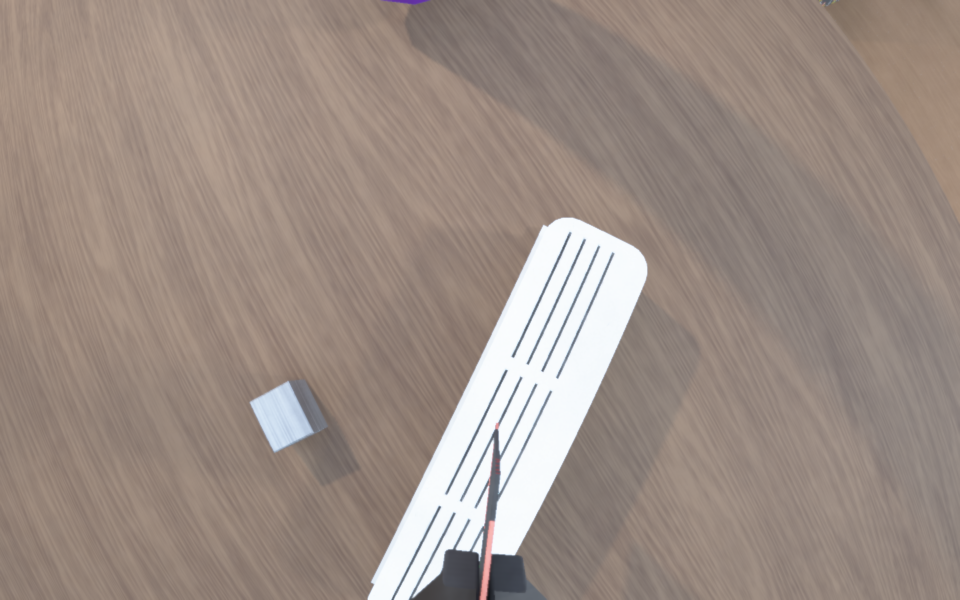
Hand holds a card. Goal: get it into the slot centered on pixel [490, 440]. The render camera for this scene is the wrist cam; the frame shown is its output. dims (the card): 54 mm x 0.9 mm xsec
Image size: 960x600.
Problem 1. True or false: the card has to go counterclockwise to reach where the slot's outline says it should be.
False.
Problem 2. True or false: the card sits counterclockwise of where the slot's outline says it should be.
True.
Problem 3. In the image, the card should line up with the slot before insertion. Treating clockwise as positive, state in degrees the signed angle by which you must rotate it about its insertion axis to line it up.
+19°
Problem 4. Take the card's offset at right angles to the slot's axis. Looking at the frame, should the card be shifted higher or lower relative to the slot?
Higher
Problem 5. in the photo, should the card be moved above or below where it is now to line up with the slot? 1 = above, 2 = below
1
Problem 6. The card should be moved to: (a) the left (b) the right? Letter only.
b
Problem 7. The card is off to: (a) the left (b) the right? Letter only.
a
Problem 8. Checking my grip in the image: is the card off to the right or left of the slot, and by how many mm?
Left, 1.3 mm
